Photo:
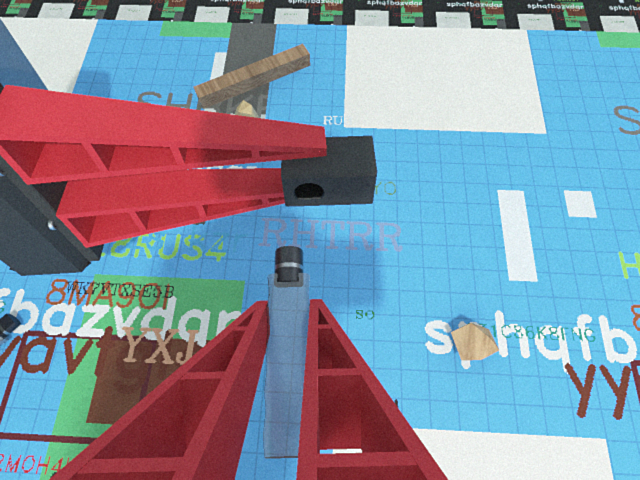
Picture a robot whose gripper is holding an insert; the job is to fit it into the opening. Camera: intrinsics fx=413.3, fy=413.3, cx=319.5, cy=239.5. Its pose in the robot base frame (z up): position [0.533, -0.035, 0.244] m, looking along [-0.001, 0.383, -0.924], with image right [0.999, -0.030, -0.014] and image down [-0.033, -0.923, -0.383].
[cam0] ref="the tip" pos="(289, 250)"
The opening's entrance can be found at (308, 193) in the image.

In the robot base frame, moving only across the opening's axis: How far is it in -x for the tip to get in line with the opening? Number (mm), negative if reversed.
-7
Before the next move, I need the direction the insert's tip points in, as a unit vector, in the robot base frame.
[0.01, 1.00, -0.01]
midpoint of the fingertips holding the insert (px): (290, 316)
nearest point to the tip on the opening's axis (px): (309, 251)
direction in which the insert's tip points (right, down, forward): [-0.02, -0.92, 0.39]
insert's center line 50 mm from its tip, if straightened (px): (286, 398)
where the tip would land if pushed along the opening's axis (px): (290, 192)
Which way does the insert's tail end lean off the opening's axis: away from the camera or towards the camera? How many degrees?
away, 10 degrees
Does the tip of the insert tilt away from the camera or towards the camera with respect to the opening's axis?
towards
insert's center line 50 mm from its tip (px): (287, 402)
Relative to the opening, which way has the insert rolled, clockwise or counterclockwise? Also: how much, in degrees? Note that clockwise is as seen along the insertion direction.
0 degrees
